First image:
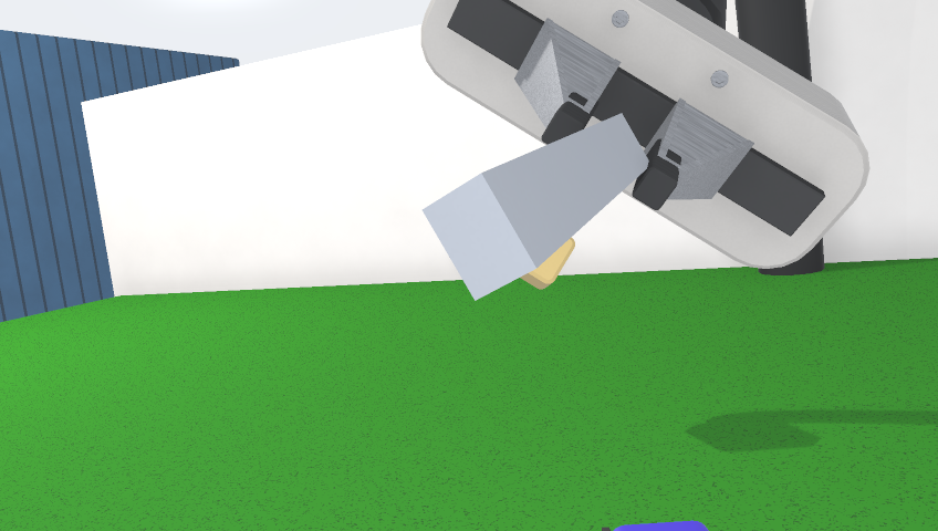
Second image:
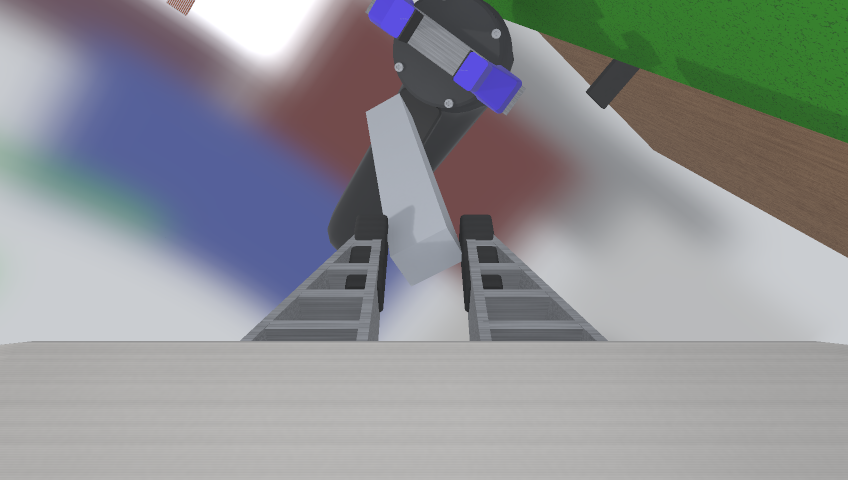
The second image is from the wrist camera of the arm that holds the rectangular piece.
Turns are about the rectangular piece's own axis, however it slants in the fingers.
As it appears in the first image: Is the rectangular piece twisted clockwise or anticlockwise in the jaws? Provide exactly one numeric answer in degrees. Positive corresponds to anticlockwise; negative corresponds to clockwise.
-26.9
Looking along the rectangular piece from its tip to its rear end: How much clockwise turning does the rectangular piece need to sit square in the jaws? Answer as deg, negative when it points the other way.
-26.9
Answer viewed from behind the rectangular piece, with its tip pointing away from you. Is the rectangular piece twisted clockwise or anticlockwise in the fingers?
anticlockwise
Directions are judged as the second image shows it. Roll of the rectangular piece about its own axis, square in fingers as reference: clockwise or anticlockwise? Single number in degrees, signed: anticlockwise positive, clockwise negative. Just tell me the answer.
26.9
